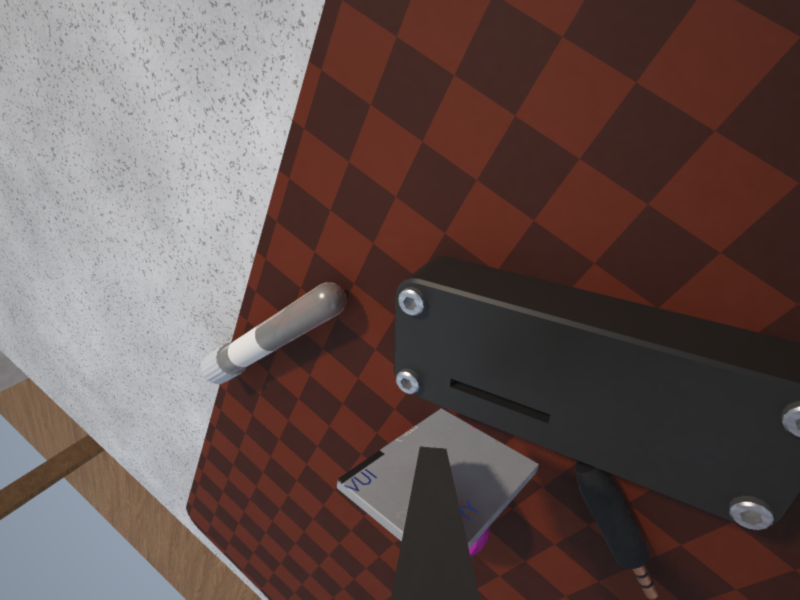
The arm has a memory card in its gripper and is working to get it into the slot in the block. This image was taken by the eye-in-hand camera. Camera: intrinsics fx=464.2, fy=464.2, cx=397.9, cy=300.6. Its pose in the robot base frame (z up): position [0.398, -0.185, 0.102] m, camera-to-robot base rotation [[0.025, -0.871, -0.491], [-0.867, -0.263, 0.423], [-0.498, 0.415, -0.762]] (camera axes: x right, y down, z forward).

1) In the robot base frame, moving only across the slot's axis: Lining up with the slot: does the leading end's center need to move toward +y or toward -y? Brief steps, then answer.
Move to the right ≈ -1.9 mm, along [-0.25, -0.97, 0.00]
Move further from the camera ≈ 0.9 mm, along [-0.97, 0.25, 0.00]
y: -1.9 × -0.97 + 0.9 × 0.25 = 2.1 mm
Answer: +y

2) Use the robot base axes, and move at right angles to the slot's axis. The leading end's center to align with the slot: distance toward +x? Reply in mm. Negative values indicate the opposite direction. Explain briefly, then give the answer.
Move to the right ≈ -1.9 mm, along [-0.25, -0.97, 0.00]
Move further from the camera ≈ 0.9 mm, along [-0.97, 0.25, 0.00]
x: -1.9 × -0.25 + 0.9 × -0.97 = -0.4 mm
Answer: -0.4

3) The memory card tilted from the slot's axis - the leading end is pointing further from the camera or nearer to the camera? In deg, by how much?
5° further

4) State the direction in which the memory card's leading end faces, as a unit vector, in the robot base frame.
[-0.14, -0.20, -0.97]

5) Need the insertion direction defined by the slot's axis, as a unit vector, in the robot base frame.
[0.00, 0.00, -1.00]

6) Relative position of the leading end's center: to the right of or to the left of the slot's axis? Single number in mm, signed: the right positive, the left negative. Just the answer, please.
1.9

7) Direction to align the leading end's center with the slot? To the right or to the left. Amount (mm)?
1.9 mm left

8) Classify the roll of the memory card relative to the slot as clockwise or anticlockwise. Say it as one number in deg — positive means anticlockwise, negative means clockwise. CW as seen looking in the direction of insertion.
0

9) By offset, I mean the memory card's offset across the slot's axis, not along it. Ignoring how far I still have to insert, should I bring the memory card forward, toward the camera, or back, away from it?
I should bring it back.

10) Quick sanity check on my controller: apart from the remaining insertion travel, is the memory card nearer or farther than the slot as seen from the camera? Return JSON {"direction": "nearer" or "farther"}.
{"direction": "nearer"}

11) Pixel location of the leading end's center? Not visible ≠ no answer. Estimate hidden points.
[486, 437]

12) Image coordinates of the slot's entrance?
[497, 400]

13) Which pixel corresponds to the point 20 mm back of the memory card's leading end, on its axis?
[429, 486]

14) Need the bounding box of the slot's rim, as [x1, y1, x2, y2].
[449, 378, 550, 423]

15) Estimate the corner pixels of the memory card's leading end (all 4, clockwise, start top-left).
[441, 408], [539, 463], [536, 471], [440, 415]

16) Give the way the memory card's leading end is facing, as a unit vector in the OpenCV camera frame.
[0.65, -0.23, 0.72]

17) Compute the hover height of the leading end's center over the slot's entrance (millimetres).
13.3

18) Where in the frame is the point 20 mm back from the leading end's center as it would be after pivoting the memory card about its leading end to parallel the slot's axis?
[447, 508]

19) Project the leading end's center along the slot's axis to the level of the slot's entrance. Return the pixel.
[506, 401]
